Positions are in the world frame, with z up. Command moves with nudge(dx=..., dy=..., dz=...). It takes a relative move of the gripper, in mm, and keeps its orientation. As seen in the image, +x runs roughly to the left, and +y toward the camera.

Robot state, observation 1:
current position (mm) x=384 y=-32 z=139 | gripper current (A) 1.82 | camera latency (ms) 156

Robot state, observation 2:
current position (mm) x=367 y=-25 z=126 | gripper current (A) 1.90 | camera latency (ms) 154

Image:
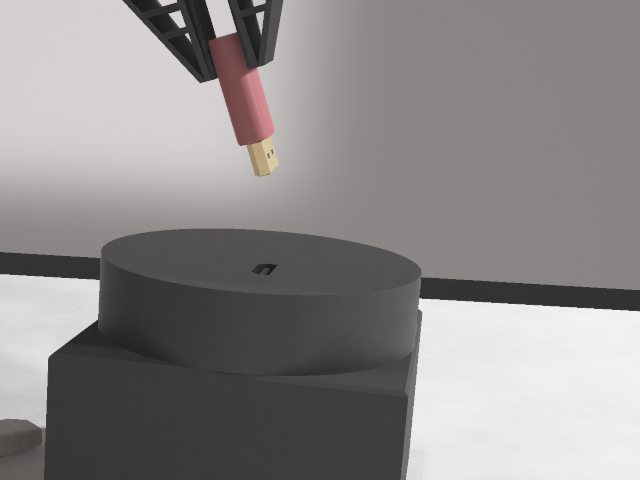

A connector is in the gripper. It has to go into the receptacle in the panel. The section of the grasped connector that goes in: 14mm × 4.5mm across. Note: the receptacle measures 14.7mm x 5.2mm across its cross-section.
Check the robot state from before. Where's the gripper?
x=367 y=-25 z=126
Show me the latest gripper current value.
1.90 A
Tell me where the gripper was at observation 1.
x=384 y=-32 z=139
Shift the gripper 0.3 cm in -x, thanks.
nudge(dx=-3, dy=0, dz=0)
